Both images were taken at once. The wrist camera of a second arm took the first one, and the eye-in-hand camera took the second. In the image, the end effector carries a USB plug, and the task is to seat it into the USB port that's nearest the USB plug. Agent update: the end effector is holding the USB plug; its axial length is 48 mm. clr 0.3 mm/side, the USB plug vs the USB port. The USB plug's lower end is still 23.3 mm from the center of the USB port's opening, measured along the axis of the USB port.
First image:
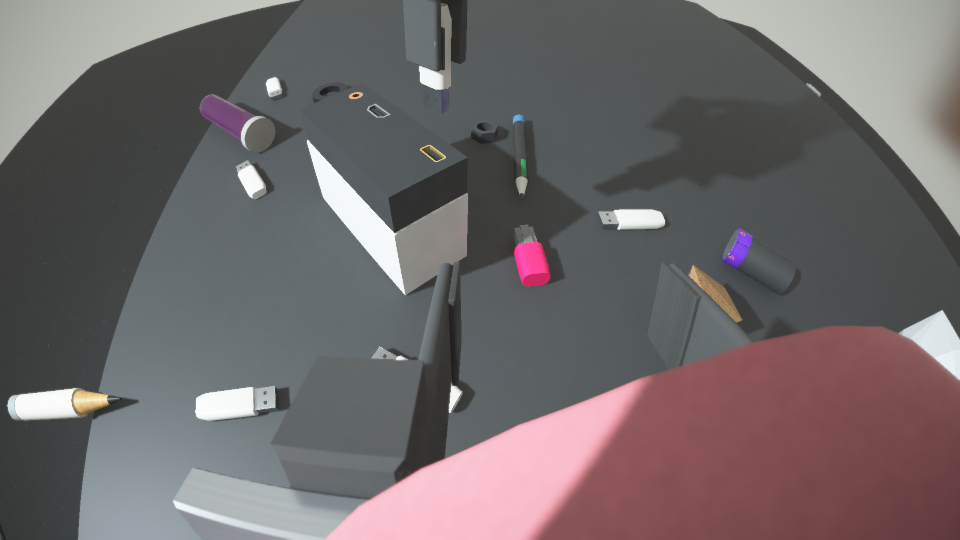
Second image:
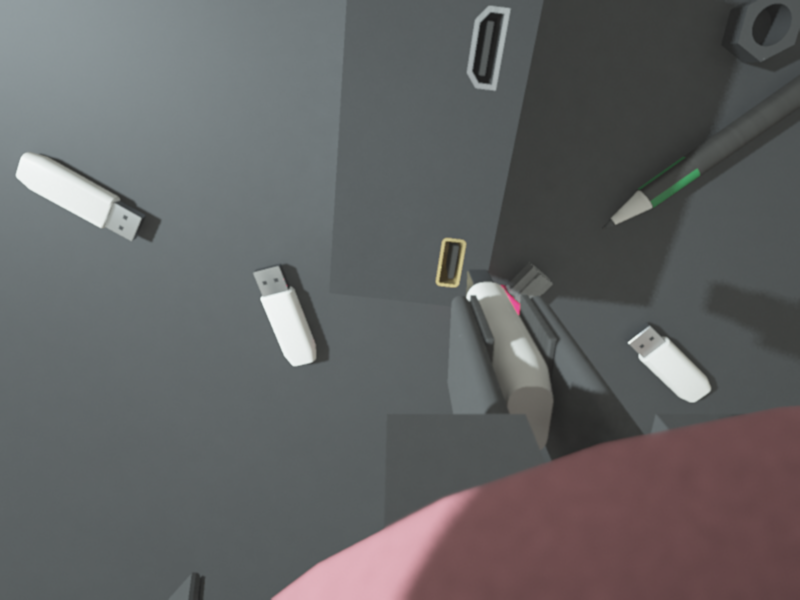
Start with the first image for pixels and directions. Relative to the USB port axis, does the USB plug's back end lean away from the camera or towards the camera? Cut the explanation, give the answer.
away
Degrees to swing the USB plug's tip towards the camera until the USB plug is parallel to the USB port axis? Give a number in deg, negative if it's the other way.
-2
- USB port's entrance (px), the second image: (450, 263)
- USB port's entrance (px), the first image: (432, 153)
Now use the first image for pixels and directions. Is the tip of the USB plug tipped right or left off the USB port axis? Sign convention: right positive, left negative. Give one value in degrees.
0
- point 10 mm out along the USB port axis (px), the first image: (432, 136)
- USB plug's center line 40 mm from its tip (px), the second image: (514, 389)
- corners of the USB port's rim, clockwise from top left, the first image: (420, 149), (429, 145), (445, 157), (436, 161)
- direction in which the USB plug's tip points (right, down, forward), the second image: [0.00, -0.39, 0.92]
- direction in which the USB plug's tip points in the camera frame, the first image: [-0.04, 0.63, 0.78]
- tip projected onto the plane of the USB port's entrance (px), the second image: (465, 260)
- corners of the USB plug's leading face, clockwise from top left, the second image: (467, 269), (487, 269), (483, 317), (464, 317)
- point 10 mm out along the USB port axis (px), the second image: (453, 276)
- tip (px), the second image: (475, 293)
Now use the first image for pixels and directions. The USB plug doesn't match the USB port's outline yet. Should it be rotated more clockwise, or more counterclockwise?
It should be rotated more clockwise.
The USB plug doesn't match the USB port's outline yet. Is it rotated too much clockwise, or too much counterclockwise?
It's rotated too much counterclockwise.
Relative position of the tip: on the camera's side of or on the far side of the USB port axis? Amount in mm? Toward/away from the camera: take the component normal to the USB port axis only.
far side, 3.2 mm
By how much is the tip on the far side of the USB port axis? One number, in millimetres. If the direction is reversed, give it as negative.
3.2
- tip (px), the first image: (436, 107)
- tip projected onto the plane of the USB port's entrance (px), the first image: (437, 149)
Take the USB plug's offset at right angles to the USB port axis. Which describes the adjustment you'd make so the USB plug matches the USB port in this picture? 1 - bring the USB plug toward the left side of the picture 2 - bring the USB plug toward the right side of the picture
1
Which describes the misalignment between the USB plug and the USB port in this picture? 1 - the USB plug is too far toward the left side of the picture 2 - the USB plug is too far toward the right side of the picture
2
